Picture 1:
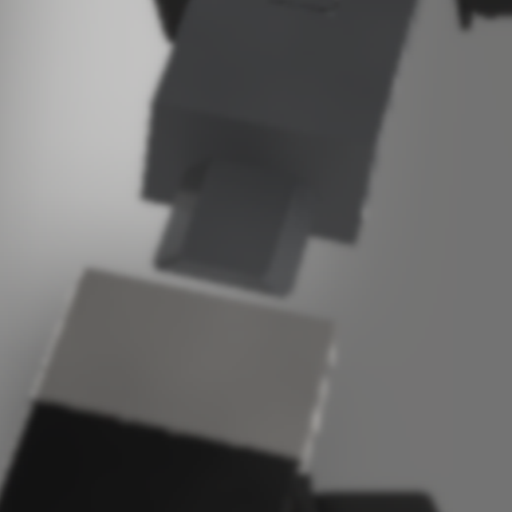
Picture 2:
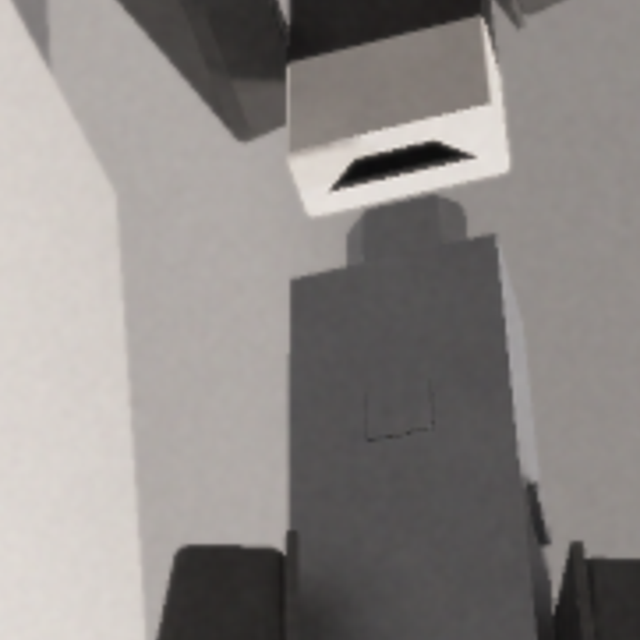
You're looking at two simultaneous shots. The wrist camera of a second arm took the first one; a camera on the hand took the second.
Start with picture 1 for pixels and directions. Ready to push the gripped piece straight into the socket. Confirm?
Yes. It's lined up and straight, so slide it straight in.
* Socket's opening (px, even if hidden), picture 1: (203, 332)
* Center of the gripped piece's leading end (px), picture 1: (220, 277)
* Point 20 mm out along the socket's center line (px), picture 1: (280, 95)
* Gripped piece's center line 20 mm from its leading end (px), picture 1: (294, 51)
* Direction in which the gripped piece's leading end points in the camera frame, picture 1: [-0.31, 0.70, -0.64]
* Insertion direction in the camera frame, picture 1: [-0.31, 0.70, -0.64]
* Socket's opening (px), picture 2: (398, 162)
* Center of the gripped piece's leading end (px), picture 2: (402, 207)
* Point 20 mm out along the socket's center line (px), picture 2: (409, 381)
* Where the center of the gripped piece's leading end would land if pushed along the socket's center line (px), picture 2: (399, 163)
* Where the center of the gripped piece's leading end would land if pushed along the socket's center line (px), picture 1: (202, 333)
